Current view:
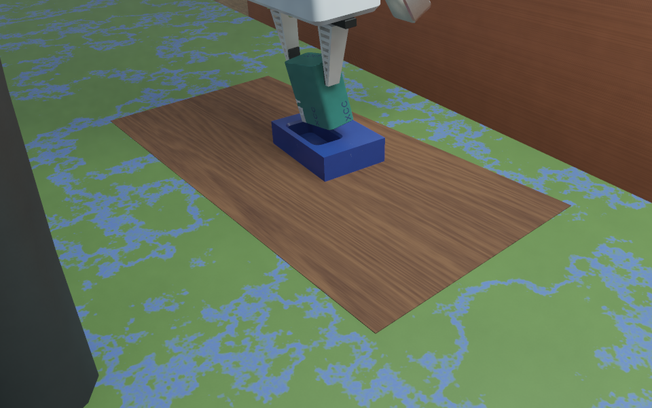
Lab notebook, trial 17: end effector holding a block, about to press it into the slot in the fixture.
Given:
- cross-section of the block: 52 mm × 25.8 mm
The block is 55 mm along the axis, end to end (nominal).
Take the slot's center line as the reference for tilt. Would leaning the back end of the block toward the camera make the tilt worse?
No
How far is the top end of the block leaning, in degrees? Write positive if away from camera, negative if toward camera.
+4°
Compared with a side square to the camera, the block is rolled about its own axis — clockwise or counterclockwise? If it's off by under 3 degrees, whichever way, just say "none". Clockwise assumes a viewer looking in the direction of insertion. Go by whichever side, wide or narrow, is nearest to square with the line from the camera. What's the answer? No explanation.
counterclockwise
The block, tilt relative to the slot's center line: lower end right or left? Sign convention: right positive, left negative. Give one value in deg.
13
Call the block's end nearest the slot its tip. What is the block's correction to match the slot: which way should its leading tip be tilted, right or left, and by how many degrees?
Left, 13 degrees
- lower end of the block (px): (327, 120)
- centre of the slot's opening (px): (313, 130)
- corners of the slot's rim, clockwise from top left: (286, 124), (310, 117), (342, 136), (316, 145)
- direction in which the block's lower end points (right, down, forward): [0.26, 0.85, 0.45]
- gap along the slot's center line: 11 mm
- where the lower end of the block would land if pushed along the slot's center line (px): (327, 132)
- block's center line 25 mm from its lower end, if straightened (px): (326, 92)
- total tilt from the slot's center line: 14 degrees
